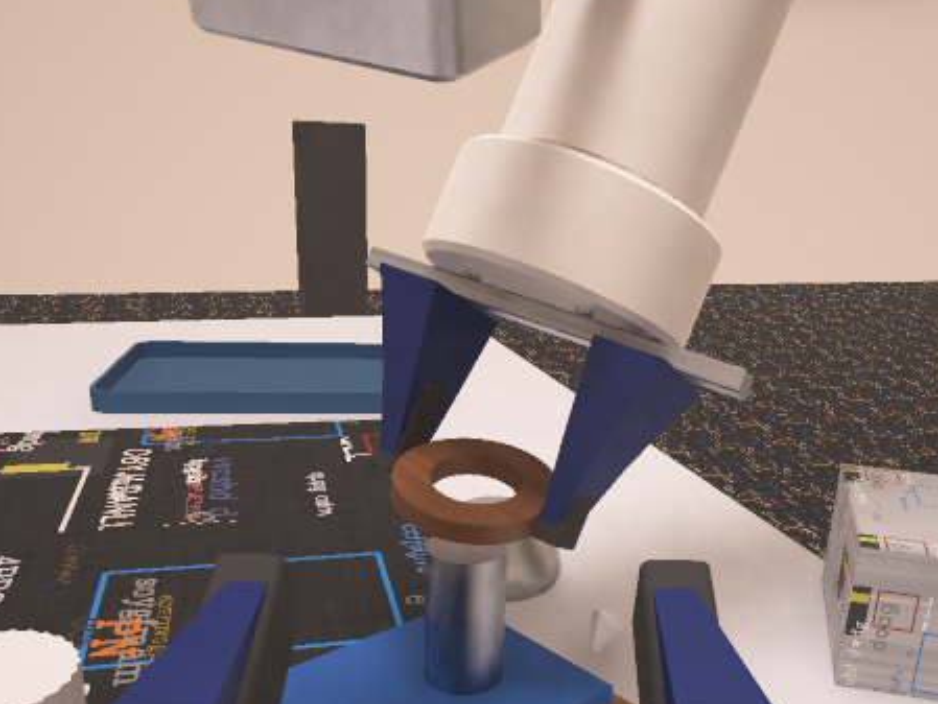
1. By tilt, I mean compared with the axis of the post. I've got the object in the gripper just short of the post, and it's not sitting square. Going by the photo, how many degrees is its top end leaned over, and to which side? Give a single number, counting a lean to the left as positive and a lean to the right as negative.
-4°

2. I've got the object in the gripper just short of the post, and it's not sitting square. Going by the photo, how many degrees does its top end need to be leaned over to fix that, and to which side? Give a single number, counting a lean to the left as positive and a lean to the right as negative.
4°

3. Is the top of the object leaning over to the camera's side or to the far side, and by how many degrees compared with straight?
To the camera's side, 11 degrees.

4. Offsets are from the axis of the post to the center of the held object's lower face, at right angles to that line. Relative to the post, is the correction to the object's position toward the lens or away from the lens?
Toward the lens

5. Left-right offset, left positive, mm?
-1.6 mm
